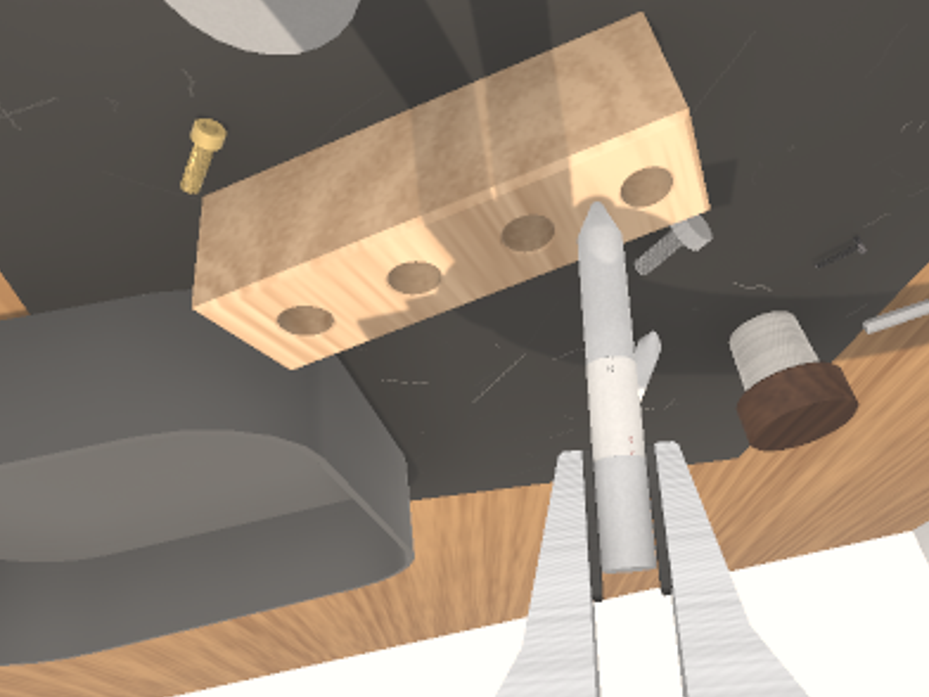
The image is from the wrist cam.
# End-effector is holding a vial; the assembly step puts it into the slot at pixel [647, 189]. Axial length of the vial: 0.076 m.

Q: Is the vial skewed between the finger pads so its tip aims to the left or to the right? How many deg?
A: 0°

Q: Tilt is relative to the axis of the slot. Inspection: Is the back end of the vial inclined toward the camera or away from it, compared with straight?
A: The back end is inclined 6° away from the camera.

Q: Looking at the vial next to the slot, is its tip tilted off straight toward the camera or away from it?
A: Its tip is tilted off toward the camera.

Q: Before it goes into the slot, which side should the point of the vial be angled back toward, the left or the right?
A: It should be angled back toward the left.

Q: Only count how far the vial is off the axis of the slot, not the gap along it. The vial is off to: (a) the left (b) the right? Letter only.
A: a

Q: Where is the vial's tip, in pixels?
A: [596, 205]

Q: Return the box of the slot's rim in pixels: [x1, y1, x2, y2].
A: [621, 168, 673, 208]

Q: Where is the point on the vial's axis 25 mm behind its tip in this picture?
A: [605, 307]

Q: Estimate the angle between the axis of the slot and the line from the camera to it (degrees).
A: 48

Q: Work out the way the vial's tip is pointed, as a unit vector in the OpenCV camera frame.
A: [-0.08, -0.91, 0.40]

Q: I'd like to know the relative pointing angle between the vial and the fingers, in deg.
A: 8

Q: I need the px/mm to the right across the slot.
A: 4.6

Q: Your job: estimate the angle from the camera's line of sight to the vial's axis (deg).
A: 54

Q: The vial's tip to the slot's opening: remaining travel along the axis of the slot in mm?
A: 1.3 mm

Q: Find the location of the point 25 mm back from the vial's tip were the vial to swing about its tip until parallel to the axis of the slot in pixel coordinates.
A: [626, 295]

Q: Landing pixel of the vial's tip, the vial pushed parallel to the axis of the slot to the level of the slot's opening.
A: [595, 200]
